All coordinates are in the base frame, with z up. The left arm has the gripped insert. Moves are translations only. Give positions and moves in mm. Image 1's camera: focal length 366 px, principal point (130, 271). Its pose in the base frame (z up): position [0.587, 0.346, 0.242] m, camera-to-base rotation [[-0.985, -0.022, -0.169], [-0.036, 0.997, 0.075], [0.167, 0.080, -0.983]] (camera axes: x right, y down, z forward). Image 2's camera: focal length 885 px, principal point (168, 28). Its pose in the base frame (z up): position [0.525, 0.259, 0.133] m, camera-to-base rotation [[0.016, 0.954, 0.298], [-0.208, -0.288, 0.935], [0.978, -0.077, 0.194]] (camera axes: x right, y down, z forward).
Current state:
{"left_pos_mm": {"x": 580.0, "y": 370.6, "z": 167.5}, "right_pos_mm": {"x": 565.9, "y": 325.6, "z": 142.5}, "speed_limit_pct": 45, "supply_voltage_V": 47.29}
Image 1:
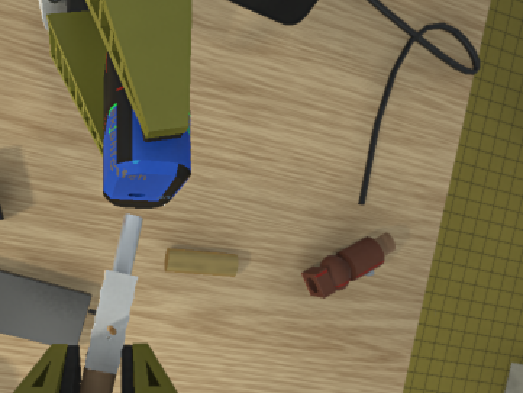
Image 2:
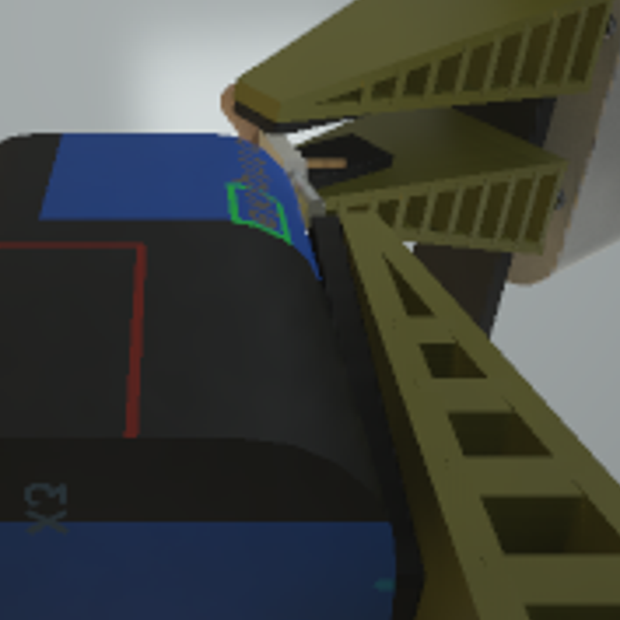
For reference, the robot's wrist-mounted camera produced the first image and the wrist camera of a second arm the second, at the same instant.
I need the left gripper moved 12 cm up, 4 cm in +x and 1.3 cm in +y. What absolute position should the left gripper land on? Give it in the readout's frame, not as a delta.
{"x": 620.0, "y": 383.6, "z": 287.5}
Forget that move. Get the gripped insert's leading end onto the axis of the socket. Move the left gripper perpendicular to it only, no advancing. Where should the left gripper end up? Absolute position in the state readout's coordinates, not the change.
{"x": 575.1, "y": 375.1, "z": 146.3}
